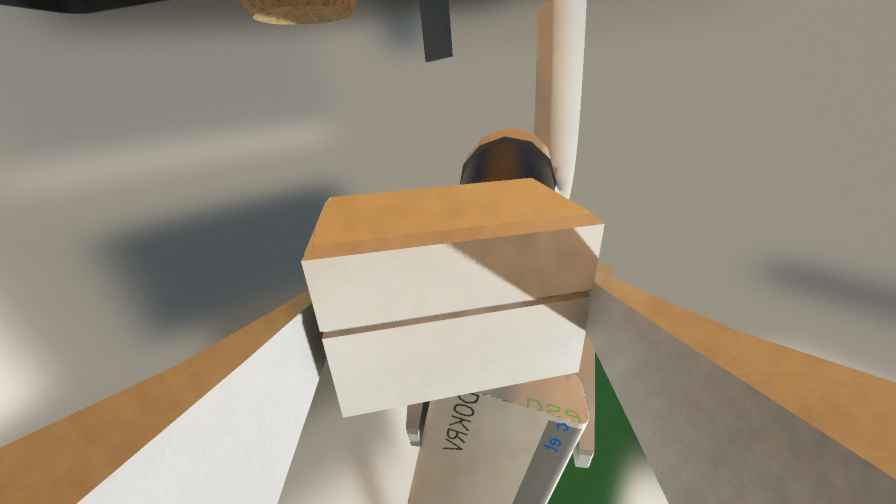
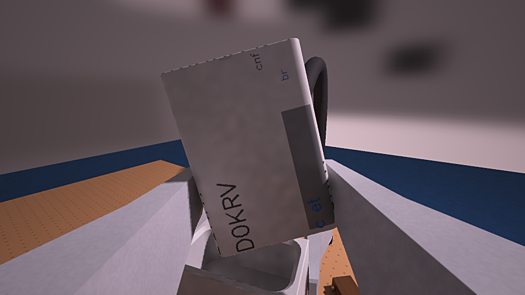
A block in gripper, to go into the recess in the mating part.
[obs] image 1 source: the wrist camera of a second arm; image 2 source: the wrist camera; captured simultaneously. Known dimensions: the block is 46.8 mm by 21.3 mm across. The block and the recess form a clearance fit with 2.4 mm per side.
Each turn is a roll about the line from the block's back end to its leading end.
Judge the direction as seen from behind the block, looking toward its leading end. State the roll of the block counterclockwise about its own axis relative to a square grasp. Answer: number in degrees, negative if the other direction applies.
2
